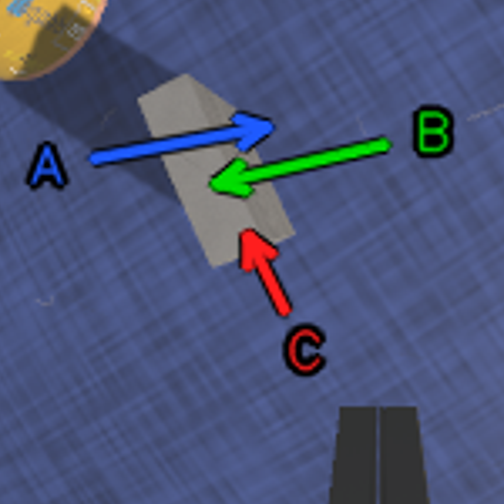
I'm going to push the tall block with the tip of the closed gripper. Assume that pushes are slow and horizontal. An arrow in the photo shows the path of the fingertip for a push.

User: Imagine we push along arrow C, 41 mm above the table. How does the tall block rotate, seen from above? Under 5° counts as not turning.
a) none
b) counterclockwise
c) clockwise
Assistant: a
